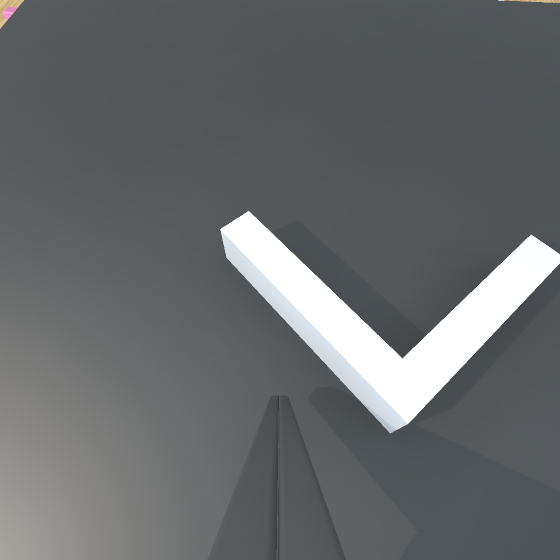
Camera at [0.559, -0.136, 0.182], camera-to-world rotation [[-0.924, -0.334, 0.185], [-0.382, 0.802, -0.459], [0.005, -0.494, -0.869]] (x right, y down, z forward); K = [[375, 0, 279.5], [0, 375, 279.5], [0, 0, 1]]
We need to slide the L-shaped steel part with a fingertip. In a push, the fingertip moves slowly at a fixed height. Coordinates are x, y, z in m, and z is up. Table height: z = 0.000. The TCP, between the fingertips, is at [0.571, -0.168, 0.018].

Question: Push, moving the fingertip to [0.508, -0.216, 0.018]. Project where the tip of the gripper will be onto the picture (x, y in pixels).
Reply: [448, 355]

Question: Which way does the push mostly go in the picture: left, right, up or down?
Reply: right

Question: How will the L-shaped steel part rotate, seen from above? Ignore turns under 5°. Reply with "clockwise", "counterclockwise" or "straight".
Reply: counterclockwise

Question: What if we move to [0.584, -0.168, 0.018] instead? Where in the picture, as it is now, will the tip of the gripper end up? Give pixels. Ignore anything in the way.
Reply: [252, 388]

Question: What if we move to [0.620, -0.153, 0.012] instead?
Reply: [164, 391]

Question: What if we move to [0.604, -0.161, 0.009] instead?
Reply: [206, 391]

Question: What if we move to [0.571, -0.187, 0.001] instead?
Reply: [293, 370]

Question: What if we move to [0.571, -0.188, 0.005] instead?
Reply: [294, 366]
